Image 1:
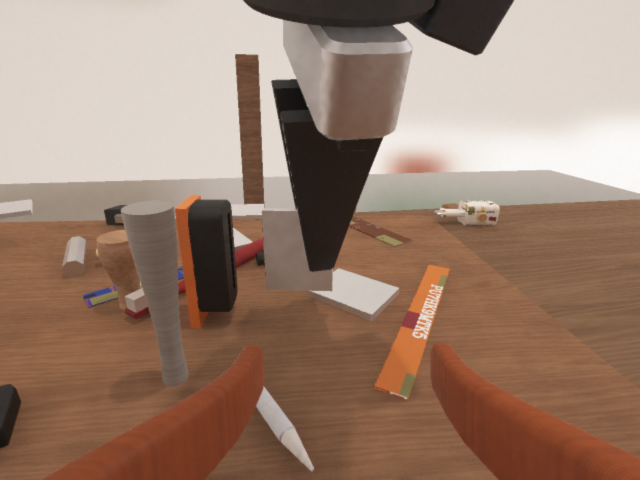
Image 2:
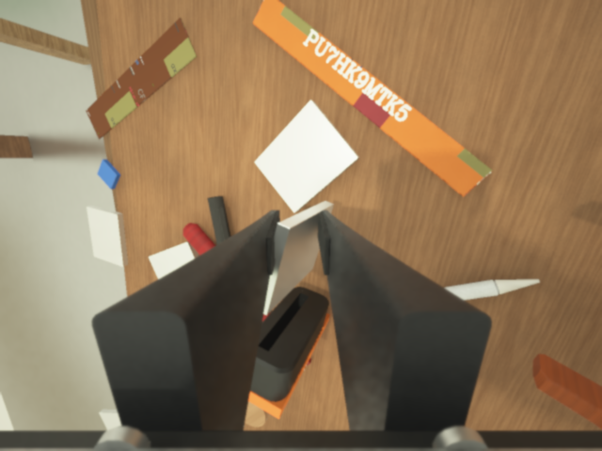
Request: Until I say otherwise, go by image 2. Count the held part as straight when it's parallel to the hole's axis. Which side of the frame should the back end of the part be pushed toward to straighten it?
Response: Left

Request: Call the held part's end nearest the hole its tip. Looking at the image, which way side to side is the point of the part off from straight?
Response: Left

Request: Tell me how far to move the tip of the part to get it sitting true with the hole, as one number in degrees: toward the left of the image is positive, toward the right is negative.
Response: -4°

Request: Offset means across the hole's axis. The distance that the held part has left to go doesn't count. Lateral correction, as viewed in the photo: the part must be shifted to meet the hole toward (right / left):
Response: Right

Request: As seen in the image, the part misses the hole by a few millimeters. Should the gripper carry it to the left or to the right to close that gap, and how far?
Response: To the right, 3 mm

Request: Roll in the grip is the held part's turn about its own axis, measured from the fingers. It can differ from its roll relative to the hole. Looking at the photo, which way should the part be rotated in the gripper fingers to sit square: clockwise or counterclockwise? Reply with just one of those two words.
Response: counterclockwise

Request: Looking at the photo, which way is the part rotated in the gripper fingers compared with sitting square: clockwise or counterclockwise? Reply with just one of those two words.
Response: clockwise

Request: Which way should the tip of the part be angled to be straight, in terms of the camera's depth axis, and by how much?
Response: Toward the camera, 3°

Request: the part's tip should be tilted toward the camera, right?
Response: yes

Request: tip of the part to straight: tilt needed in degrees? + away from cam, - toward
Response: -3°

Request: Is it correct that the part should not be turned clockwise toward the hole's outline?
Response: Yes

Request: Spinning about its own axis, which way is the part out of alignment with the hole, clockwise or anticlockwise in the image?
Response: It's out clockwise.

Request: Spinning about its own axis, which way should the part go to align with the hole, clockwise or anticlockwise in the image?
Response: It should go anticlockwise.
